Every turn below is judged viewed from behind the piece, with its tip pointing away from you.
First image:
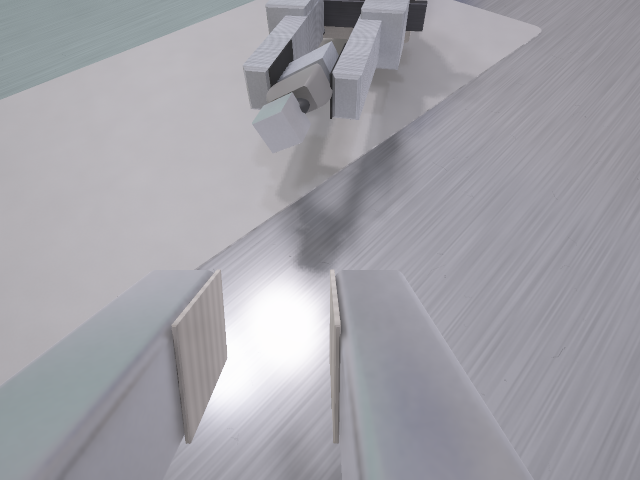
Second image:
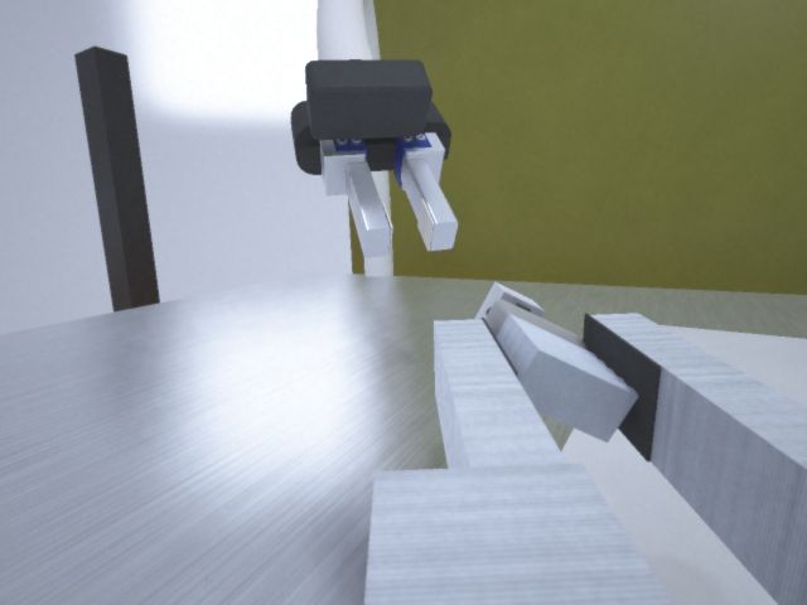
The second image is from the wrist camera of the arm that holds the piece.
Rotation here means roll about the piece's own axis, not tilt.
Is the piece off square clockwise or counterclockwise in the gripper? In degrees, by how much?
28° clockwise
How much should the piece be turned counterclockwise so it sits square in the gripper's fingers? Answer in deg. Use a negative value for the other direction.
28
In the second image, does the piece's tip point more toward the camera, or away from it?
Away
